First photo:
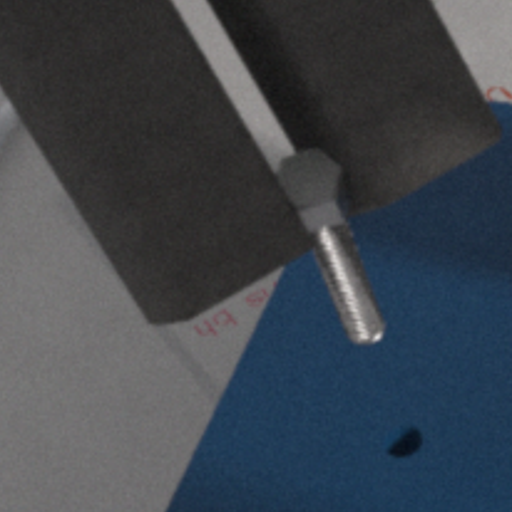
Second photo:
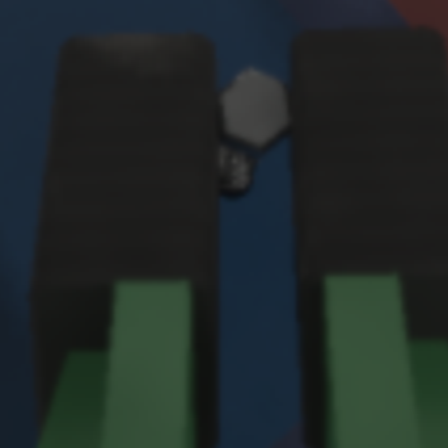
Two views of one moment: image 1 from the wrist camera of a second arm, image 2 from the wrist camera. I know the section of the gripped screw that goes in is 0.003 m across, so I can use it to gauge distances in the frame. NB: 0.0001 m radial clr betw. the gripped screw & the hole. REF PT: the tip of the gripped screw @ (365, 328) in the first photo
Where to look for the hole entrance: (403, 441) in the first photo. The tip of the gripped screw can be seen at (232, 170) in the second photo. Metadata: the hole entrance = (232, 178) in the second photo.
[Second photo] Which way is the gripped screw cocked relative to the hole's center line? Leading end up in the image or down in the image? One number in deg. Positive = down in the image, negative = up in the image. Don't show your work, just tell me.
9
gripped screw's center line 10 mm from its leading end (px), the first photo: (336, 253)
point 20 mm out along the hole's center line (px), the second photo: (231, 168)
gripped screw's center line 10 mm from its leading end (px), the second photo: (244, 139)
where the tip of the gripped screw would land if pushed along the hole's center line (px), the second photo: (233, 177)
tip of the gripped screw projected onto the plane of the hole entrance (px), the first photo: (403, 442)
